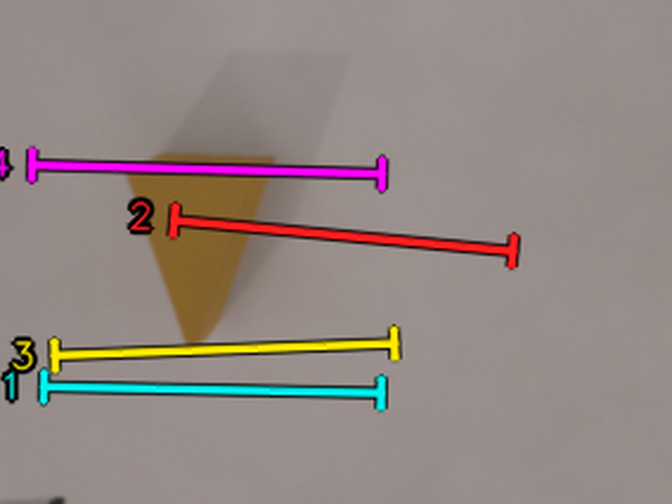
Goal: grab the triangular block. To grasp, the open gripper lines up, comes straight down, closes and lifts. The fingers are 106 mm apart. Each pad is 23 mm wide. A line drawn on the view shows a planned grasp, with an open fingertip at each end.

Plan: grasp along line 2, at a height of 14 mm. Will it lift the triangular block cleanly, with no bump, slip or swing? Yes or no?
No
